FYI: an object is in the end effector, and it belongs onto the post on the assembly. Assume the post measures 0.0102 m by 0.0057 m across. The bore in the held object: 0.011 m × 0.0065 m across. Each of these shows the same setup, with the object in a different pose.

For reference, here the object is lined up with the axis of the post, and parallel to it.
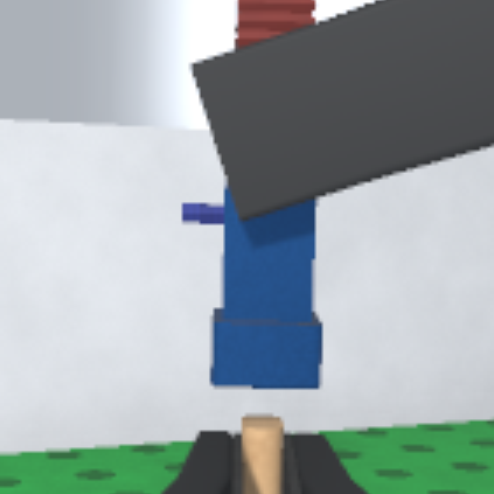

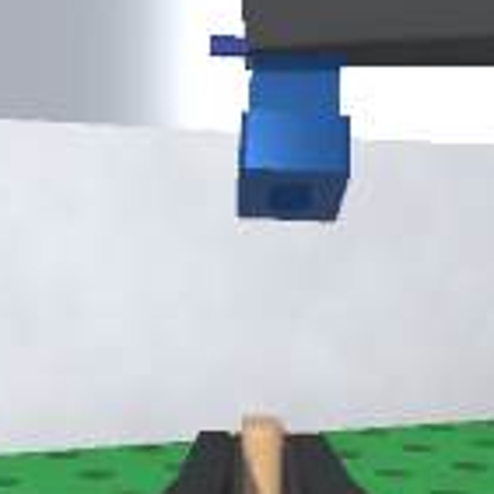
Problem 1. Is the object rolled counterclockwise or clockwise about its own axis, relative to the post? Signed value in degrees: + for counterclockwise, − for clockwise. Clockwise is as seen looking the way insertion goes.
0
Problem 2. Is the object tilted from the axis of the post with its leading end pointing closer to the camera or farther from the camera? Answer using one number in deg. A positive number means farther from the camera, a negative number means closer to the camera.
-22
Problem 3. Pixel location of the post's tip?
[262, 421]
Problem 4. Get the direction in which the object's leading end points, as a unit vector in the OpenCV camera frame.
[-0.03, 0.96, -0.28]

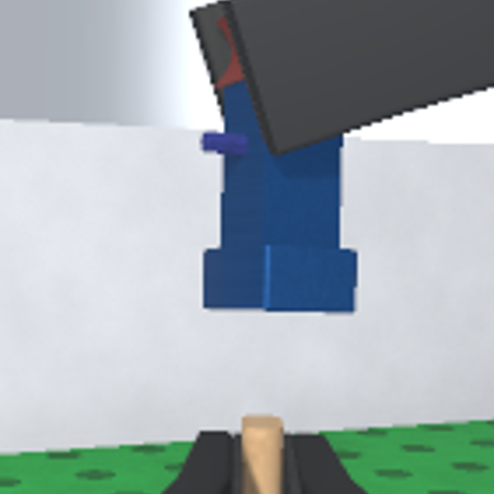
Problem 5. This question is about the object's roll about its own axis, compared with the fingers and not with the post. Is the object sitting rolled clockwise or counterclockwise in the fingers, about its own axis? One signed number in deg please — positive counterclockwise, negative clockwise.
+14
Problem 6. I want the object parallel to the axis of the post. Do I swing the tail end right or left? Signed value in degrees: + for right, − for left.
0
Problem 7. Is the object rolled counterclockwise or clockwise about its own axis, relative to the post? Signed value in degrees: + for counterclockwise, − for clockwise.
+27
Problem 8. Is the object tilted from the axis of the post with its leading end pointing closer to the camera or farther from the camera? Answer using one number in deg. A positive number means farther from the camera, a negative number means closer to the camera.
-6
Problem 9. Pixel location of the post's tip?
[262, 421]
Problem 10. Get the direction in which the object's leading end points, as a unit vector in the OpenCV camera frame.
[-0.03, 1.00, -0.01]

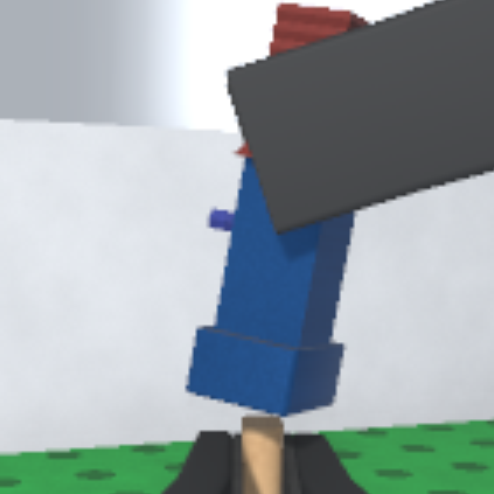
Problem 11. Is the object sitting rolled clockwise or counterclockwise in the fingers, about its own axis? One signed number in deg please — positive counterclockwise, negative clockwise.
-25
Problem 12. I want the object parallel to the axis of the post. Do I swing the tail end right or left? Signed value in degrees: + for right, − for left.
-9
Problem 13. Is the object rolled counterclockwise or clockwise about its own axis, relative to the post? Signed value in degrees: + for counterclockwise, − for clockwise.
-25
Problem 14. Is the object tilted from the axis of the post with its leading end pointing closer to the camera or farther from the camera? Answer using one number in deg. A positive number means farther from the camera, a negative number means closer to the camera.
-1
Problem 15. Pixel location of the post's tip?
[262, 421]
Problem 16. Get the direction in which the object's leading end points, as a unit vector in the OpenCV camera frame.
[-0.18, 0.98, 0.09]
